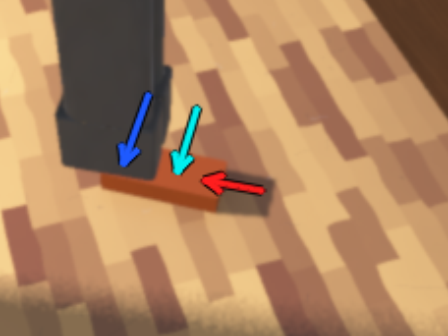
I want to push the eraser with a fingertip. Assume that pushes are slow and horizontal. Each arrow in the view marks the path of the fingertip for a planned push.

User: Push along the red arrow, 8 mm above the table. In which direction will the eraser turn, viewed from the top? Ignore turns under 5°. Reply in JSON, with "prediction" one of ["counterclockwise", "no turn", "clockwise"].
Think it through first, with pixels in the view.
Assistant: The push goes from (261, 190) to (205, 180).
In the view, it goes mostly left.
The center of mass is at (163, 175).
The push's line passes through the center of mass.
Pushing left, through the center of mass, slides it with almost no turn.
Answer: {"prediction": "no turn"}
